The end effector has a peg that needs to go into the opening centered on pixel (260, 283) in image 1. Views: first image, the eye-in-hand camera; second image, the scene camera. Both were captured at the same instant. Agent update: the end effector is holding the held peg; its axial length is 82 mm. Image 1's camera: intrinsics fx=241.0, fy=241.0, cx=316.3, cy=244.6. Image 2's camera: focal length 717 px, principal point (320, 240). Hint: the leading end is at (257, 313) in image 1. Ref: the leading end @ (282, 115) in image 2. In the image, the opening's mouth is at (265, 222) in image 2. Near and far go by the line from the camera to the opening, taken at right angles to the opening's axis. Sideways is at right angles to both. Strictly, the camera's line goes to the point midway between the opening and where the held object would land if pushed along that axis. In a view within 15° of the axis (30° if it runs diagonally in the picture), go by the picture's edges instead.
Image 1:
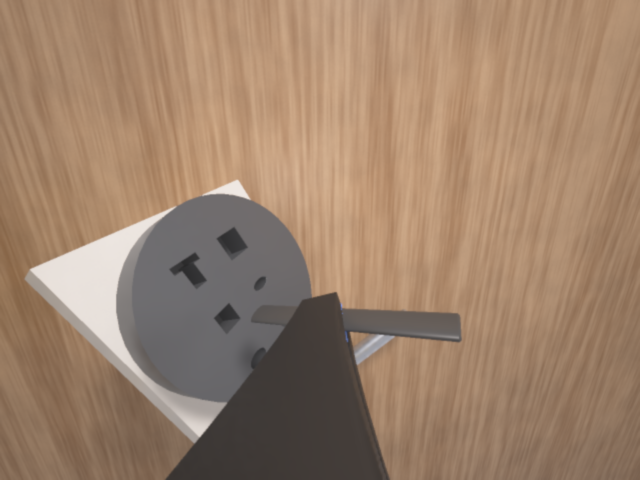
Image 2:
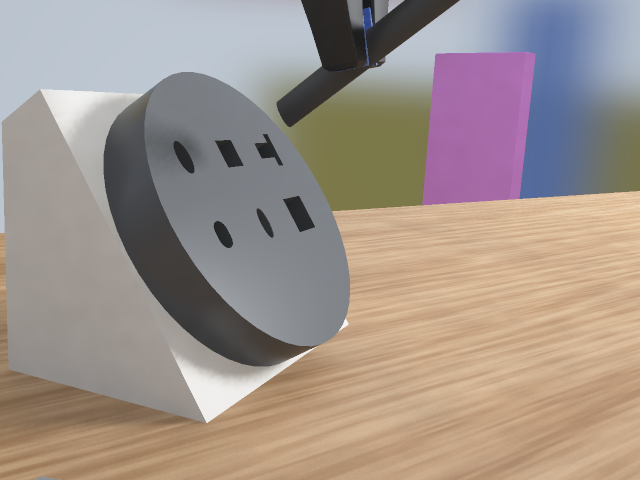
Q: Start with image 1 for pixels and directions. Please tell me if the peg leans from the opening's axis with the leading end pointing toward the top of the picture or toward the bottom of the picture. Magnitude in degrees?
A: 9° up
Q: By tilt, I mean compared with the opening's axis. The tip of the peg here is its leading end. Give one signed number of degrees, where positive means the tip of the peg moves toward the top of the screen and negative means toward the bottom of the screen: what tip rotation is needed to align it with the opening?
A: -9
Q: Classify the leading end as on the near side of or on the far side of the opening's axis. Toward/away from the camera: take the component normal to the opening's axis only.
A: Near side
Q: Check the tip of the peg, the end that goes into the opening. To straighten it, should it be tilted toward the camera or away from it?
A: Away from it
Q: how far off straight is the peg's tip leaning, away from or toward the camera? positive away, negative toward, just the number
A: -5°
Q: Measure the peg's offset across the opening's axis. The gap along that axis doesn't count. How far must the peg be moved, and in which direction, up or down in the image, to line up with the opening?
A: 15.3 mm up
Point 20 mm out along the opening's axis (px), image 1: (282, 277)
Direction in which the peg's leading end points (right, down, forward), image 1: [-0.85, 0.10, 0.51]
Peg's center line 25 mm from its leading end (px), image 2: (330, 78)
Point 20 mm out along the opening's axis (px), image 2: (305, 199)
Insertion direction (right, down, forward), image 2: [-0.79, 0.44, 0.43]
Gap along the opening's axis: 27.1 mm
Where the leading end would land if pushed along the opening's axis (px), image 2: (229, 150)
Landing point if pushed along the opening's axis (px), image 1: (224, 318)
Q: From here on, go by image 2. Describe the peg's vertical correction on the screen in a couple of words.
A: Move it down
